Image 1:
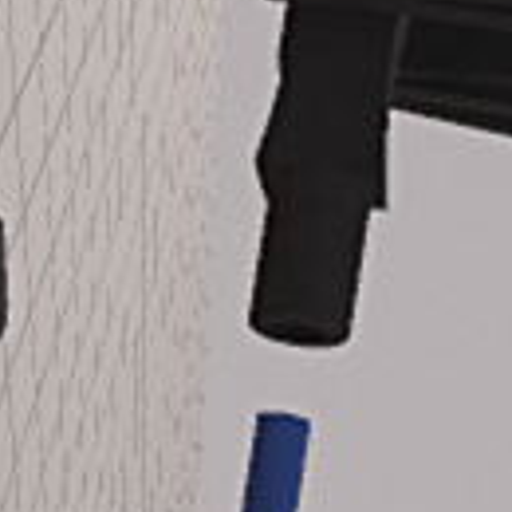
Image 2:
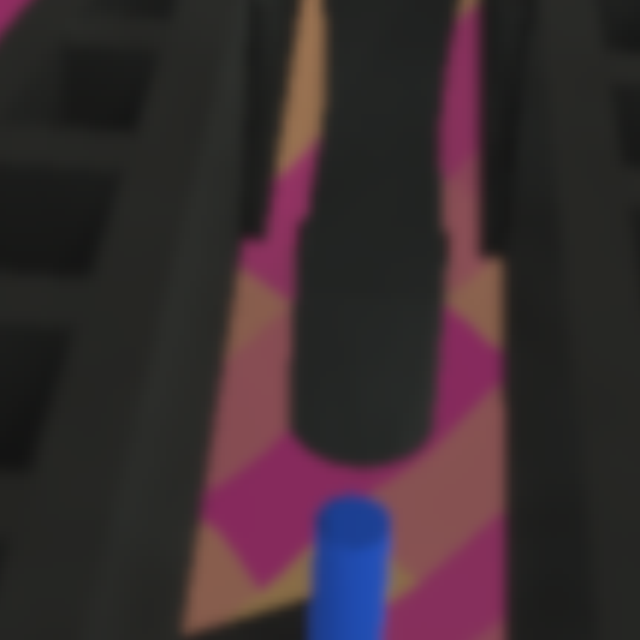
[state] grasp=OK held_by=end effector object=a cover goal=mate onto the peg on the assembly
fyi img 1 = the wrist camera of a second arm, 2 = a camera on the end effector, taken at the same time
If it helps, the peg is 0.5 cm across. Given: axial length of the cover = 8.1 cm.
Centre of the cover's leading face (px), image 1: (298, 332)
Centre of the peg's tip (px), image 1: (284, 419)
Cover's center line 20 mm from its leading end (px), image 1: (332, 122)
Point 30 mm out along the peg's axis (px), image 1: (335, 103)
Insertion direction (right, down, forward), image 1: [-0.16, 0.98, -0.09]
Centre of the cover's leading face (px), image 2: (360, 421)
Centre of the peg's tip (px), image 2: (353, 521)
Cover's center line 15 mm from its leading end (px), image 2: (374, 221)
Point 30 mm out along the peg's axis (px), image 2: (381, 123)
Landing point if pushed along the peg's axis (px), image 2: (353, 521)
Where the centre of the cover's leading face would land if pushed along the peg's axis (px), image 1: (284, 419)
